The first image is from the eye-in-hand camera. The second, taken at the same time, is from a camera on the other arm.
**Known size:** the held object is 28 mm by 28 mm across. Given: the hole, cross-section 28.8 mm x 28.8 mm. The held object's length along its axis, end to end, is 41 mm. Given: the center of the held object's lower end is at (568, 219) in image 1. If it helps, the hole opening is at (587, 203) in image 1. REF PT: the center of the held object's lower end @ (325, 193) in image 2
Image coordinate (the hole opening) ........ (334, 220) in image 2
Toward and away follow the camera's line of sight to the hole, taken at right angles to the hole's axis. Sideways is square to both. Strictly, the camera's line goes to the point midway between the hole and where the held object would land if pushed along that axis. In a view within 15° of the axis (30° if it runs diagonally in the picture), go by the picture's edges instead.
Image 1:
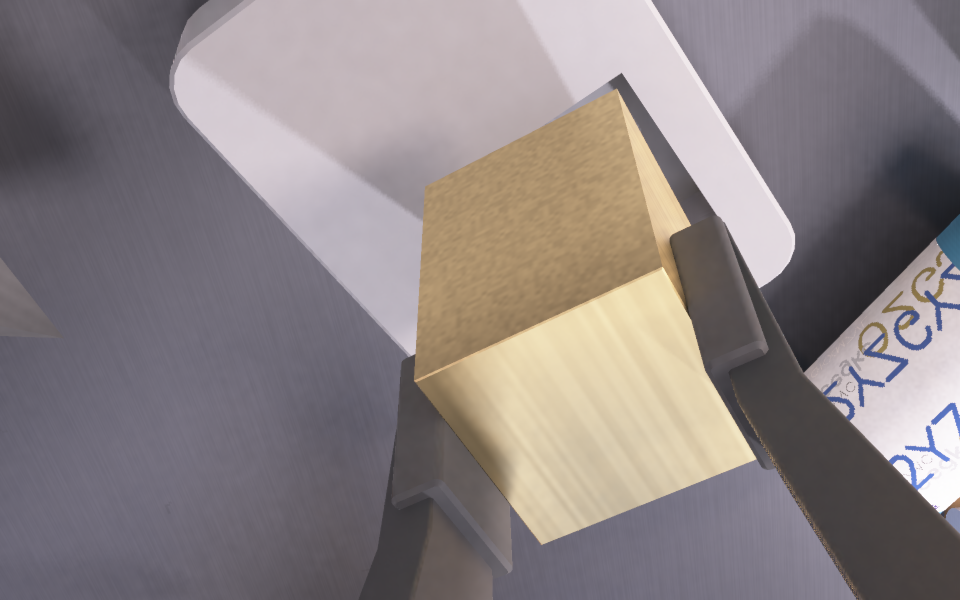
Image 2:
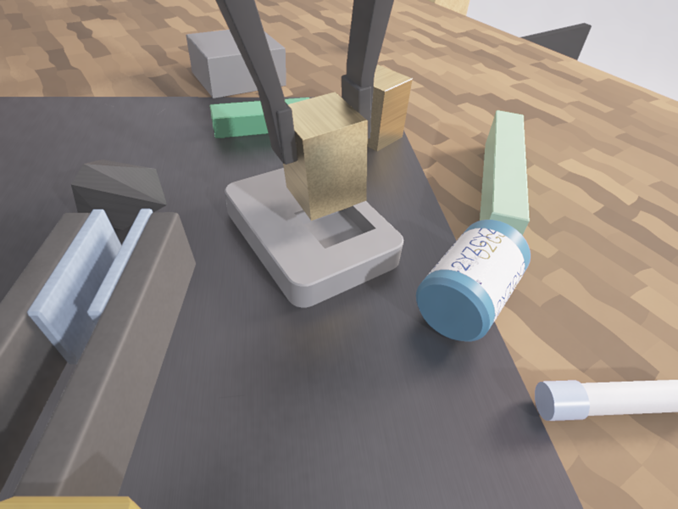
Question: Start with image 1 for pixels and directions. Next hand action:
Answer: Tilt the held object's rear end 5.6 degrees to the right, pivoting on its leading end. Twist it 4.9 degrees anticlockwise, as seen from its rear end. Shift the held object 3 mm to the right and 6 mm further from the camera. Then guide it straight in.
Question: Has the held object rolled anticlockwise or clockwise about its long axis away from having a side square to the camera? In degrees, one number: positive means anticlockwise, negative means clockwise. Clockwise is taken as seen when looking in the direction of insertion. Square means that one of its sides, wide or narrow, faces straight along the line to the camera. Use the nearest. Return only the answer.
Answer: 20.1
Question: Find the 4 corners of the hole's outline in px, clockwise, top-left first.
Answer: (450, 187), (621, 72), (719, 218), (558, 319)
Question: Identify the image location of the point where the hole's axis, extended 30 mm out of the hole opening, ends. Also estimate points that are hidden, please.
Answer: (631, 317)
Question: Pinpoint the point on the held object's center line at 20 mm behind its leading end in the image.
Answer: (580, 305)
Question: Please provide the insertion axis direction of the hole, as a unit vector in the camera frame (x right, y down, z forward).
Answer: [-0.10, -0.54, 0.84]
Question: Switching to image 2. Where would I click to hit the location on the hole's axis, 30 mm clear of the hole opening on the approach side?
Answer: (338, 167)
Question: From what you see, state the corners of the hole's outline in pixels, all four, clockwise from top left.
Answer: (294, 212), (343, 196), (376, 228), (324, 248)
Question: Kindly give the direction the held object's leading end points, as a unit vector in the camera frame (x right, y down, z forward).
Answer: [0.02, 0.70, 0.71]
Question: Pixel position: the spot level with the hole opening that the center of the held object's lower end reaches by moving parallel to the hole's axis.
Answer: (324, 214)
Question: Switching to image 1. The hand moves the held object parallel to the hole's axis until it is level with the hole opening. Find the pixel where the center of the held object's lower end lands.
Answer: (553, 178)
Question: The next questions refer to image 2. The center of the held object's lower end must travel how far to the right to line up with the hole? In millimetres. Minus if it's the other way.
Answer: 5
